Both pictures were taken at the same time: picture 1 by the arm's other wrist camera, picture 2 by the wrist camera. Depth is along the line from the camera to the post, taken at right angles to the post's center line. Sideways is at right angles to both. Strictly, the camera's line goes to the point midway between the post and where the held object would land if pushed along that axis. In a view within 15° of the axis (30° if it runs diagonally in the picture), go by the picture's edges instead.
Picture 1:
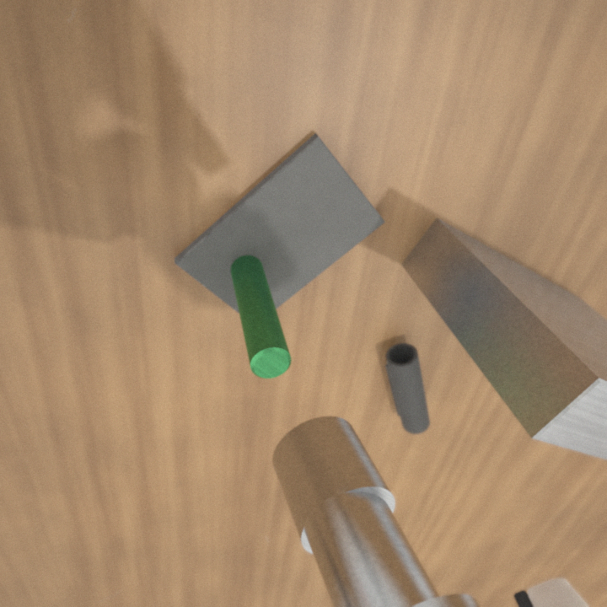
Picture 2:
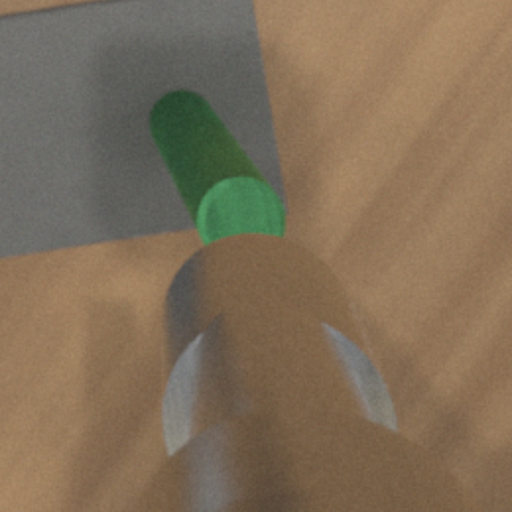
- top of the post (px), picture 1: [271, 365]
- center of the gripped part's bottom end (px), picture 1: [314, 448]
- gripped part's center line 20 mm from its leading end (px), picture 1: [353, 531]
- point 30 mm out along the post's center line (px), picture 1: [296, 462]
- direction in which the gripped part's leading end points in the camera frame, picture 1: [-0.34, -0.51, 0.79]
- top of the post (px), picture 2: [243, 223]
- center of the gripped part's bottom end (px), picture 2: [258, 328]
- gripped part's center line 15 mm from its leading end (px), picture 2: [274, 407]
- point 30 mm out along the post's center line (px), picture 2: [308, 331]
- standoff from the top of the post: 29.2 mm
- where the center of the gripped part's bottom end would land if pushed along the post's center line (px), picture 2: [205, 224]
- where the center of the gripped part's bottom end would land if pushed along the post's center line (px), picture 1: [286, 356]
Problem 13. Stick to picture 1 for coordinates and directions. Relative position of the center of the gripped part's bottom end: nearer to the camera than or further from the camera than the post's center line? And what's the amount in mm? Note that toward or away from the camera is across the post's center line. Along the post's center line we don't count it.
1.7 mm nearer
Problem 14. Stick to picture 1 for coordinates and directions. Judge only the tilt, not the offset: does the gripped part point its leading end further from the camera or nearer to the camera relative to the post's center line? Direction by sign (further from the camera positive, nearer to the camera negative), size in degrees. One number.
3
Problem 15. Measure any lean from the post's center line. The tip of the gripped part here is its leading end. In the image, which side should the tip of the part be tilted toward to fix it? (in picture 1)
Right
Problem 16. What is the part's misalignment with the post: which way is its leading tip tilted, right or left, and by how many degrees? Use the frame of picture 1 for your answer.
Left, 7 degrees
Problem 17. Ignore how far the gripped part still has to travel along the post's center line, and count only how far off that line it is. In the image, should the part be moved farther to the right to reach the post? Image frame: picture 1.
No
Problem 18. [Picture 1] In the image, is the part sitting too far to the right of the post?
Yes
